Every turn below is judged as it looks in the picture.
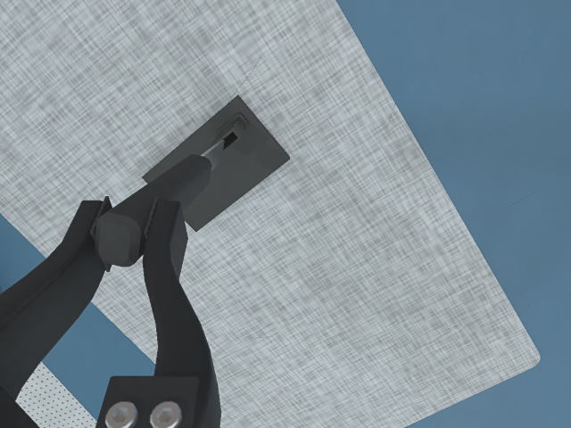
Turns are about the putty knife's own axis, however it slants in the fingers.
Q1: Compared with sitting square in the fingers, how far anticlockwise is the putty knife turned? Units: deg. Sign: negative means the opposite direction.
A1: -12
